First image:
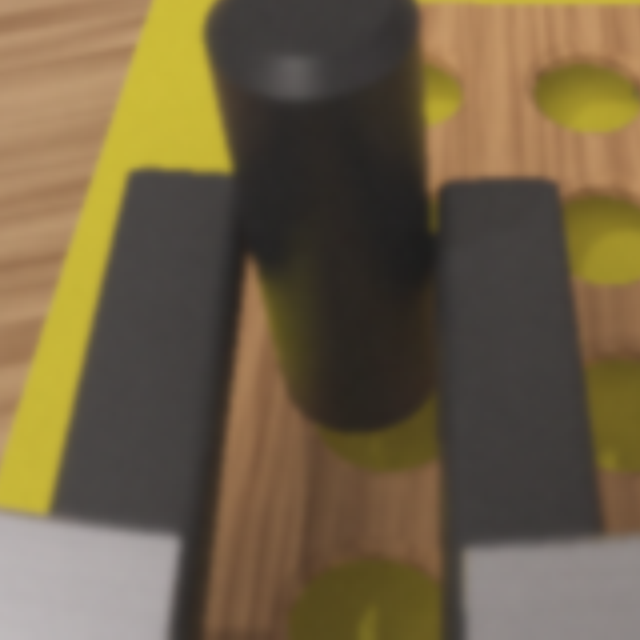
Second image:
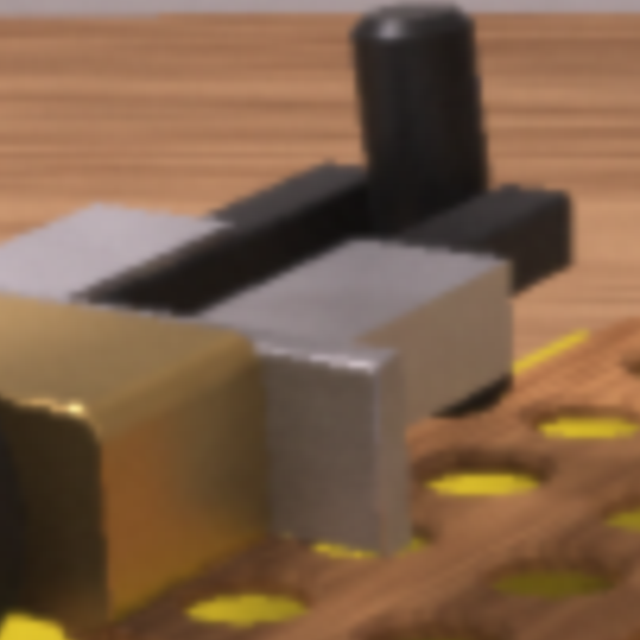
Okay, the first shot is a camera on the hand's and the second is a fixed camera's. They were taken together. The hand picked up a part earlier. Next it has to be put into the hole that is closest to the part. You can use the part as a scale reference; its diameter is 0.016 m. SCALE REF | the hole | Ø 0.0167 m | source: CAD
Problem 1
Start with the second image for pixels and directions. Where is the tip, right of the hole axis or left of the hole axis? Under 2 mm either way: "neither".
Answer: left
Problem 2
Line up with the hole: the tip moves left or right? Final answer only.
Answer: right
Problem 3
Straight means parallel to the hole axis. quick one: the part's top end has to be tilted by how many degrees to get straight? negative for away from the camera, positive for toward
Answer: +2°
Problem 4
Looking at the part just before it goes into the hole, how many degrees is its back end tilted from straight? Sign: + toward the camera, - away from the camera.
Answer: -2°
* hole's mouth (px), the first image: x=388, y=402
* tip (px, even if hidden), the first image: x=361, y=377
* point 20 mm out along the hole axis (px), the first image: x=393, y=307
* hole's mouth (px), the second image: x=483, y=469
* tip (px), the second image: x=453, y=404
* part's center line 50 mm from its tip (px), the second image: x=412, y=33
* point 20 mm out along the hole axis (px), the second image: x=477, y=324
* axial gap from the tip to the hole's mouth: 9.1 mm
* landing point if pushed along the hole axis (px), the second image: x=456, y=470
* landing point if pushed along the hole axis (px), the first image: x=361, y=416
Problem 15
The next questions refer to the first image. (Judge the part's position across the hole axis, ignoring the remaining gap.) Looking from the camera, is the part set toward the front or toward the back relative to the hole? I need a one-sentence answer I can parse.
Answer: It is set toward the front.
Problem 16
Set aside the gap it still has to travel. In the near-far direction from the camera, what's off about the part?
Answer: It's too near the camera.
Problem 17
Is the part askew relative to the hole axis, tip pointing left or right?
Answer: right
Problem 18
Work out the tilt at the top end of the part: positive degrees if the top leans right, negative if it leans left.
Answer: -4°
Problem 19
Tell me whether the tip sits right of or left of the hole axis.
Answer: left
